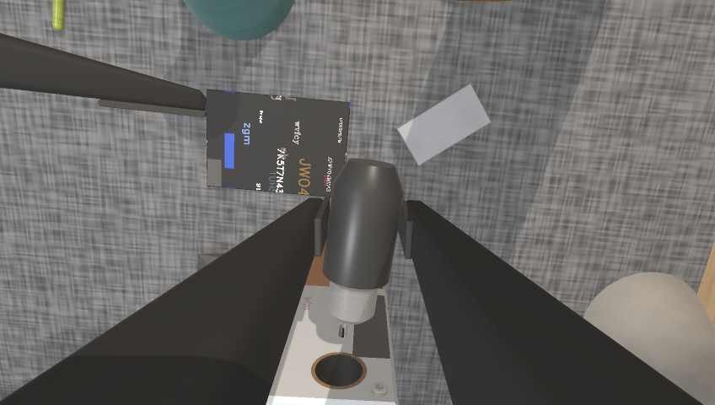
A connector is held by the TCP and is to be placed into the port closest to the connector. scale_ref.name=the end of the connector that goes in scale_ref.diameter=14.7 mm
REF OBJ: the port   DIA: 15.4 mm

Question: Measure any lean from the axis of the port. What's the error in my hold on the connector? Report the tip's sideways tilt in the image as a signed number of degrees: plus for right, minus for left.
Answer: -6°
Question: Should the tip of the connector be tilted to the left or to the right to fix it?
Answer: The tip should be tilted to the right.
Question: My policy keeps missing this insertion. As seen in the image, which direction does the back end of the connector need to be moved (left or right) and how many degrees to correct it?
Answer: Left, 6 degrees
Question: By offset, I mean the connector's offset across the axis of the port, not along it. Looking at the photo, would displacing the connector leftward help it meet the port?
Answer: Yes
